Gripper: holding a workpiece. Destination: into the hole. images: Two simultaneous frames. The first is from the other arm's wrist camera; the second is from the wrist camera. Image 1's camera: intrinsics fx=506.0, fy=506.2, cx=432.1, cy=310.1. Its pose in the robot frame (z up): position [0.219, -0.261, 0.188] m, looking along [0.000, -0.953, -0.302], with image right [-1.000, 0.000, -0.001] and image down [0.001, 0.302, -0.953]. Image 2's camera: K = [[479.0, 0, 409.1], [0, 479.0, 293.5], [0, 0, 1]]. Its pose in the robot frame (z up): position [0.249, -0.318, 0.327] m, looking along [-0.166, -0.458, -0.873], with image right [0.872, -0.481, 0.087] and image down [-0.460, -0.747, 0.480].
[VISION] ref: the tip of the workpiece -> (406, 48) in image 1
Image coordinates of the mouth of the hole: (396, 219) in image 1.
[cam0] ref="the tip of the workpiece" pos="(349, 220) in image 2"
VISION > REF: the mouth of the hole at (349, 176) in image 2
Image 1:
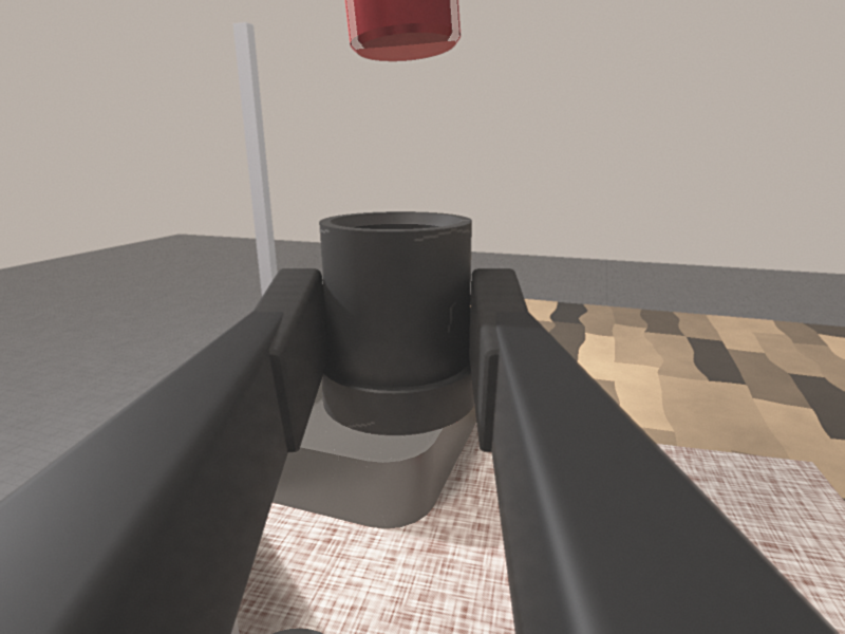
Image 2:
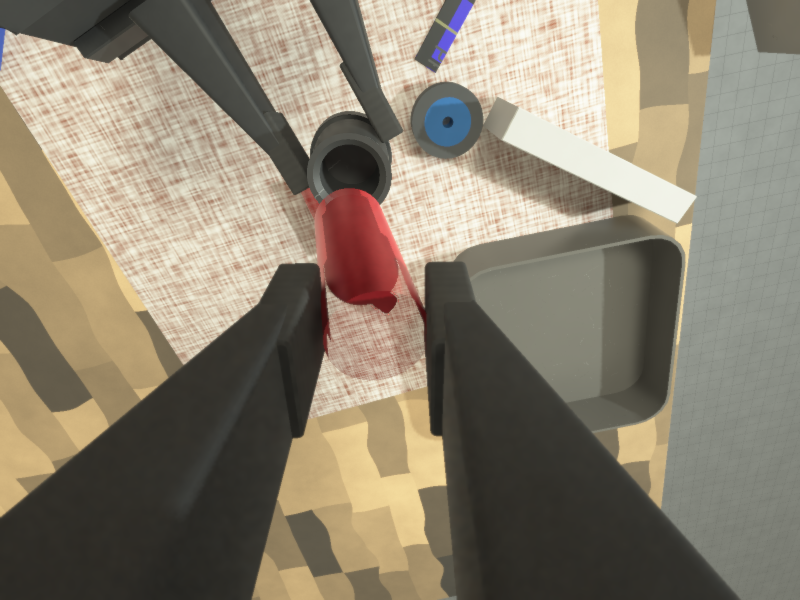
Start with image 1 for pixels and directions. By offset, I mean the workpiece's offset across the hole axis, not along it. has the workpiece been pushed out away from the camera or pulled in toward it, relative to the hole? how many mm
pushed out away from the camera, 3.8 mm
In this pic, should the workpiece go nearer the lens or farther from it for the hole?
Nearer
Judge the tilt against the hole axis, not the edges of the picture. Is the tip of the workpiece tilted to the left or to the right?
The tip is tilted to the right.
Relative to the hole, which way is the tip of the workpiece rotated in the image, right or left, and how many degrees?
Right, 5 degrees
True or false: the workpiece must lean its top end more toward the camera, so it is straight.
True
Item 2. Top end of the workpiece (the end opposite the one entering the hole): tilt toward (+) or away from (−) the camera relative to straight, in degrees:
-4°
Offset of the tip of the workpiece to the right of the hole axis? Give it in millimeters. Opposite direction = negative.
2.2
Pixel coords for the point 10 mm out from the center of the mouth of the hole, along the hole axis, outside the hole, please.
(395, 160)
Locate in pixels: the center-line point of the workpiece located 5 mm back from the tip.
(403, 15)
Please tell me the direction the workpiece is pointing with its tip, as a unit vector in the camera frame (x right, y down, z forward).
[0.09, 0.97, 0.23]
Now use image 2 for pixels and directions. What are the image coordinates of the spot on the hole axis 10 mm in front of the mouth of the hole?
(349, 185)
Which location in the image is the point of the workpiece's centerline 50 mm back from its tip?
(374, 321)
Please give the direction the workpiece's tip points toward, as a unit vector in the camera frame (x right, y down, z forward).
[-0.20, -0.49, 0.85]
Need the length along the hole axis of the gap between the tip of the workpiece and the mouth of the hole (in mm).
27.7 mm
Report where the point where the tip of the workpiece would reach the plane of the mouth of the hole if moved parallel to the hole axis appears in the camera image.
(351, 190)
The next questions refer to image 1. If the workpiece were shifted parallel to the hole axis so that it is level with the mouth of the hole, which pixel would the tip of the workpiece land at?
(408, 217)
